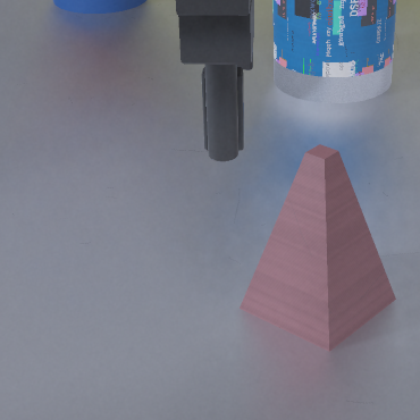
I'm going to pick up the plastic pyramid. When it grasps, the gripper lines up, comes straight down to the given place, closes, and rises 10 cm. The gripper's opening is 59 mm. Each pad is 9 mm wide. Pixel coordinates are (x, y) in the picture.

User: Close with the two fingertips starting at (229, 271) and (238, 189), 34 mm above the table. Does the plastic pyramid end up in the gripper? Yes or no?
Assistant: No
